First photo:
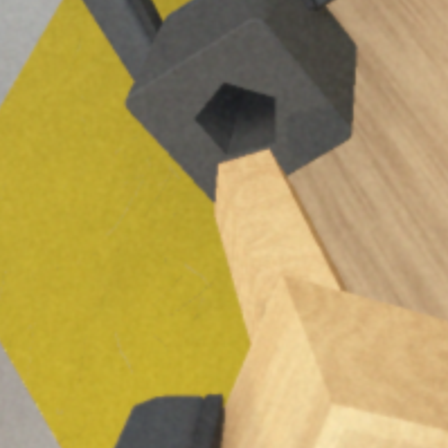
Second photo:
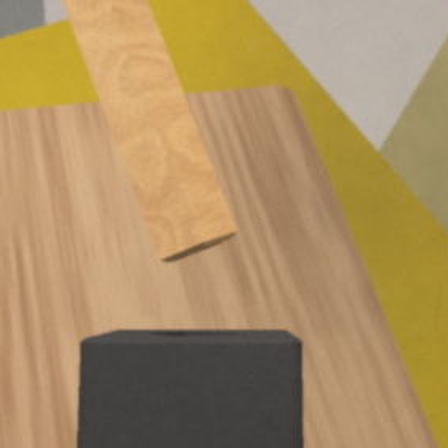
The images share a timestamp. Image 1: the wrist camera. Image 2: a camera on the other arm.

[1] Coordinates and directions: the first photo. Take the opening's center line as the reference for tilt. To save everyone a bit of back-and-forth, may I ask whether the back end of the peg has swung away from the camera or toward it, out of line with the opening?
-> Toward

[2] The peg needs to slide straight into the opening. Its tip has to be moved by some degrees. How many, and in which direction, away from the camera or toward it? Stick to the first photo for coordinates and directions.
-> 18 degrees, toward the camera.

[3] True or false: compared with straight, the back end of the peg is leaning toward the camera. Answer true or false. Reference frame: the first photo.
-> true

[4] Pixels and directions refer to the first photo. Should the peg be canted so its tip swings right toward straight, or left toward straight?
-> Right

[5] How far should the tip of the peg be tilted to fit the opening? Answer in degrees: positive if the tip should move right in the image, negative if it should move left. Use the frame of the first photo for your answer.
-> +12°

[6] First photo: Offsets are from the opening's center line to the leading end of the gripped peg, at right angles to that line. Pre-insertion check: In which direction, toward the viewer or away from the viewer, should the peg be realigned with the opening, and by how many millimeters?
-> Toward the viewer, 3.3 mm

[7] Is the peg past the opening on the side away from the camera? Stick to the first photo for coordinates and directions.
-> Yes

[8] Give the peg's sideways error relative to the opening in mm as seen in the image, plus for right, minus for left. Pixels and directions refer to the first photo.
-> +4.0 mm
